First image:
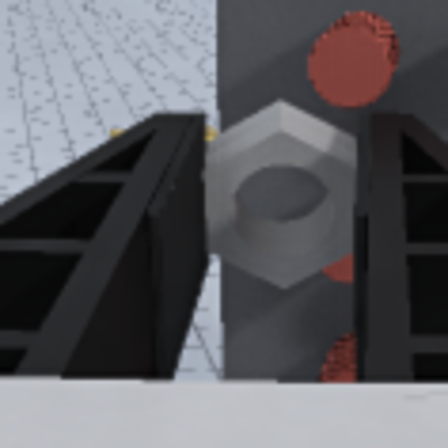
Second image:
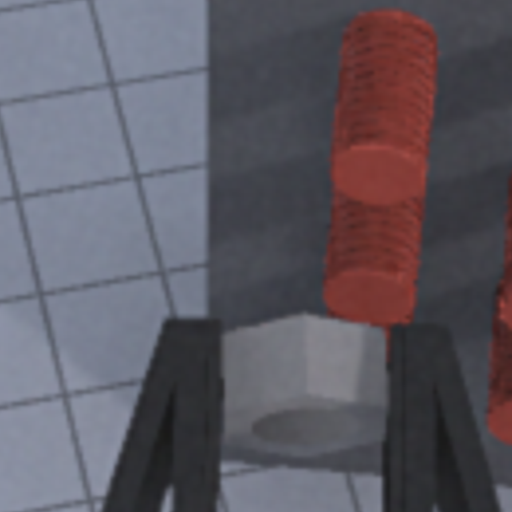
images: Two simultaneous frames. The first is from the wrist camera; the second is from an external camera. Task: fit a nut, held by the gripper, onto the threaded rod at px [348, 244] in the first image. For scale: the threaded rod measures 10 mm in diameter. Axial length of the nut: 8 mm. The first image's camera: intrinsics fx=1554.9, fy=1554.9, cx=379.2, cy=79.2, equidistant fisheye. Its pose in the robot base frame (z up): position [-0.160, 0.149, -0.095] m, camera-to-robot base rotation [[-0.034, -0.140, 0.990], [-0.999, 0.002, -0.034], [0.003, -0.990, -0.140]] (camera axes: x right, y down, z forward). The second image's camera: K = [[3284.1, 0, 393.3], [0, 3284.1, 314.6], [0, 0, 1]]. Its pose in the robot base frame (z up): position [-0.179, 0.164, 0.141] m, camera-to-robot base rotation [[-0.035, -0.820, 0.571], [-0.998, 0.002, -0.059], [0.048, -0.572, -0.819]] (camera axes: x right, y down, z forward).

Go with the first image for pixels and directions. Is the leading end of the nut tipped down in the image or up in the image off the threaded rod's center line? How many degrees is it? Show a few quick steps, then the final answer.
Leading end at x=282, y=177
10 mm back along its center line: x=282, y=217
If it were straight, that would be at x=268, y=197
The difference has a component of 21.4 px down in the image
At about 9.45 px/mm, that's 21.4 / 9.45 = 2.3 mm
Its rear end leans asin(2.3 / 10) = 13° that way, so its leading end points up in the image
Answer: Up, 13 degrees
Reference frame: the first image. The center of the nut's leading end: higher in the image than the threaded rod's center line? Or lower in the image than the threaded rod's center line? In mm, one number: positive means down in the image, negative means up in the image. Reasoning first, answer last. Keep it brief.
Leading end at x=282, y=177, threaded rod at x=348, y=244
Gap along the axis ≈ 14.2 mm
Pushed straight on, it lands at x=298, y=153
Its miss has a component of 90.4 px up in the image
Scale that way ≈ 8.23 px/mm
Offset = 90.4 / 8.23 = 11.0 mm
Answer: -11.0
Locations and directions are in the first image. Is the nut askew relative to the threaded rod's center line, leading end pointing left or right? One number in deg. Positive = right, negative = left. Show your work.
Leading end at x=282, y=177
10 mm back along its center line: x=282, y=217
If it were straight, that would be at x=268, y=197
The difference has a component of 12.8 px right
At about 9.59 px/mm, that's 12.8 / 9.59 = 1.3 mm
Its rear end leans asin(1.3 / 10) = 7° that way, so its leading end points left
Answer: -7
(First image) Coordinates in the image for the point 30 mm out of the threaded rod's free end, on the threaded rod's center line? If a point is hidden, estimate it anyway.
x=320, y=316
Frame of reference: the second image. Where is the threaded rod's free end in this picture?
x=368, y=299
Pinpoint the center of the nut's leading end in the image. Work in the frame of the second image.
x=302, y=346
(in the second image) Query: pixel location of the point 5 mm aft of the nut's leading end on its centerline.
x=304, y=393
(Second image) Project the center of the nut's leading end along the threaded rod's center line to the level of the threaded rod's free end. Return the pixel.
x=315, y=232
